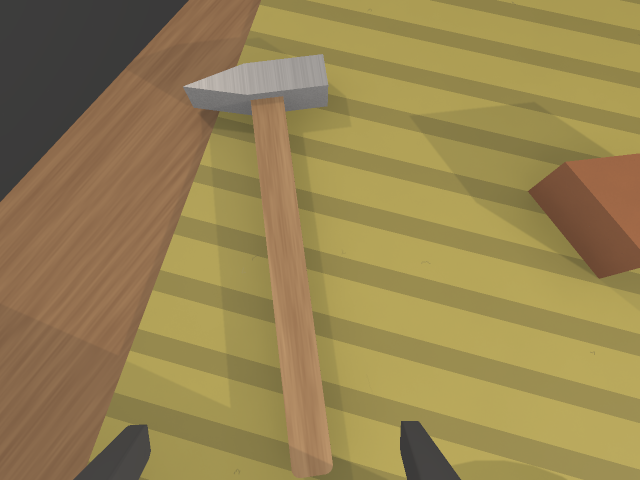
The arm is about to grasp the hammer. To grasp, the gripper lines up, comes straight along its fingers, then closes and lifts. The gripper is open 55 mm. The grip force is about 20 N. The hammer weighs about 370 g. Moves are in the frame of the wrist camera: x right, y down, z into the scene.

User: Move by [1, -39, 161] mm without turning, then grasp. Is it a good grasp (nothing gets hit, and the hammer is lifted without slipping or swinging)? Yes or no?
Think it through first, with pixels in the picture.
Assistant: Open fingertips: [260, 246] and [351, 245]
Their height above the table: 12 mm
Way in: clear.
The fingers overlap it by 9 mm from their tips.
Width at the pads: 23 mm
Once gripped, the pads press on it about 15° from head-on.
Weight: about 370 g
Center of mass: [273, 110]
That's more twist than the pads can resist.
Answer: No

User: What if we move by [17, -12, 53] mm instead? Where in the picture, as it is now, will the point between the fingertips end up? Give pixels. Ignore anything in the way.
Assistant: [340, 328]
